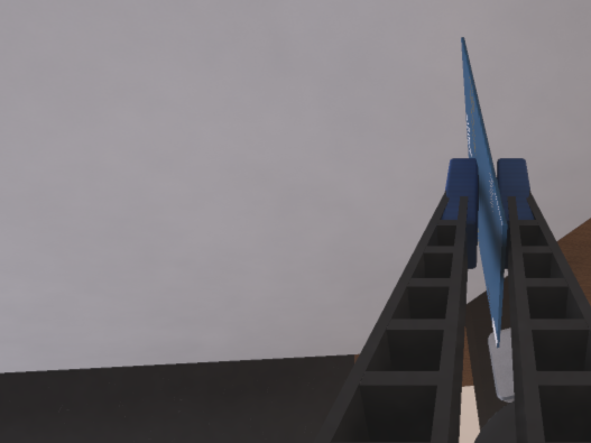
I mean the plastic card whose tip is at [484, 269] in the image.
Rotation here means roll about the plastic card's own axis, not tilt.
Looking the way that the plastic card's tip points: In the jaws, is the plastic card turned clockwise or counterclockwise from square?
counterclockwise
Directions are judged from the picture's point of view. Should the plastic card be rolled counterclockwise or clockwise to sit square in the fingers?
clockwise
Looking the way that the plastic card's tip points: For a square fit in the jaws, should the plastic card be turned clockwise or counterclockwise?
clockwise
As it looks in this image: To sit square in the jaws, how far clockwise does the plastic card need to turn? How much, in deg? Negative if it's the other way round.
10
